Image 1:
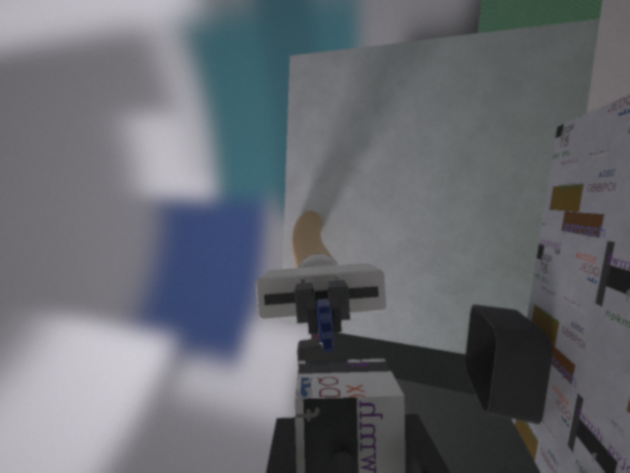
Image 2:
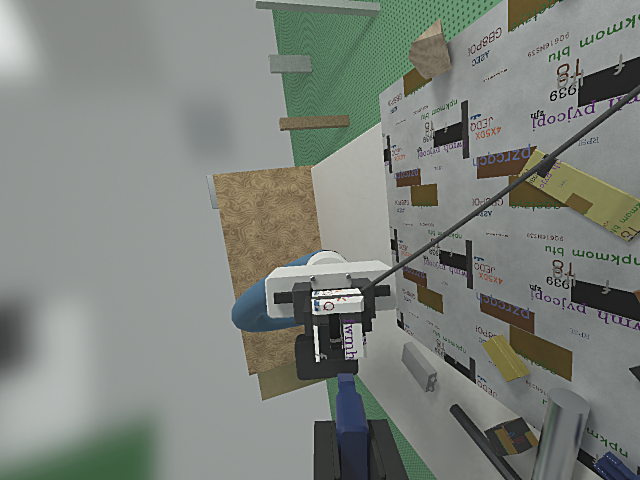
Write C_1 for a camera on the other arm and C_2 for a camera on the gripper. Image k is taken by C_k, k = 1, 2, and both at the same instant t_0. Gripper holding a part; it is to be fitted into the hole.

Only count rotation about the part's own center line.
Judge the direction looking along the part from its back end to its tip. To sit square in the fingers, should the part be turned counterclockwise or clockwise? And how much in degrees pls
0.0°
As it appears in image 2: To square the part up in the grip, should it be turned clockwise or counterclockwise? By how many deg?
0.0°
